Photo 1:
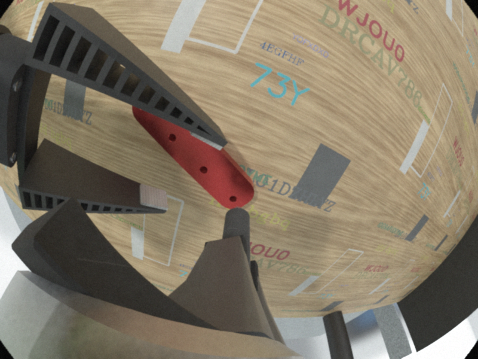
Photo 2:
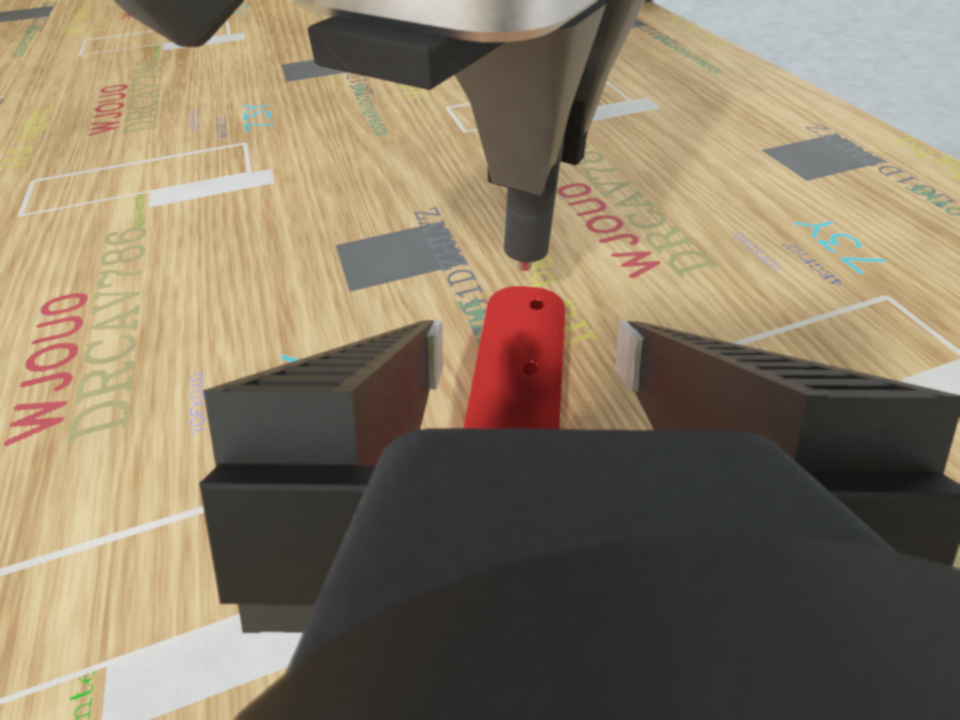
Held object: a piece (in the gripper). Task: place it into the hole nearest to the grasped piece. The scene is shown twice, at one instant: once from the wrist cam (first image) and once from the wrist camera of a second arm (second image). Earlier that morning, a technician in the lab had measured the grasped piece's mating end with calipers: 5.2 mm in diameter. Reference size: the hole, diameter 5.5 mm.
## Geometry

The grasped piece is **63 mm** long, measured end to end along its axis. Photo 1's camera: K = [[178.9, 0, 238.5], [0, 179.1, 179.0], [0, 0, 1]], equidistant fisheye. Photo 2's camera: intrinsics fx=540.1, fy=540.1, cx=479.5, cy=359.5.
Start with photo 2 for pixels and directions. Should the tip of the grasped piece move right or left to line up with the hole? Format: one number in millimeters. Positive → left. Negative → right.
-5.3
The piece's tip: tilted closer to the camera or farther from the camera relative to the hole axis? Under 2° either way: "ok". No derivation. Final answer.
ok
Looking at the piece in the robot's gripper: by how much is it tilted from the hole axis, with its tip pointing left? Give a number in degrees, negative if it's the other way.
2
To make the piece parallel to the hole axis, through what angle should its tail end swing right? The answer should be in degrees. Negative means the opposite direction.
-2
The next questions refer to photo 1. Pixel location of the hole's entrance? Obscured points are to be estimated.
[233, 199]
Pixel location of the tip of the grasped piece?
[237, 209]
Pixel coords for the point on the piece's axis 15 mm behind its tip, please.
[236, 225]
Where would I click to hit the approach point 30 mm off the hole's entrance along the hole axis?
[231, 226]
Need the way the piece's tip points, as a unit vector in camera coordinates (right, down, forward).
[0.03, -0.50, 0.87]
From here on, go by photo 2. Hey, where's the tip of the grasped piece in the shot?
[524, 266]
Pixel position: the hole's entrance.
[536, 304]
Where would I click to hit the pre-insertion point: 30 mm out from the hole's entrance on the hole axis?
[541, 236]
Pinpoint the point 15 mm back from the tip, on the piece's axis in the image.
[527, 229]
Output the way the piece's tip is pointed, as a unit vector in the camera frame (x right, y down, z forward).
[-0.02, 0.67, 0.74]
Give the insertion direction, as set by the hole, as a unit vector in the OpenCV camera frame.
[0.02, 0.66, 0.75]
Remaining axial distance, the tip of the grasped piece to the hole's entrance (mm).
17.2 mm
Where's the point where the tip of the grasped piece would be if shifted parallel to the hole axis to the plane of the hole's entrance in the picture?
[522, 303]
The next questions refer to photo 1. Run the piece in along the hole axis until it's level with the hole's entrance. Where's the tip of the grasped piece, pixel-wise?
[238, 195]
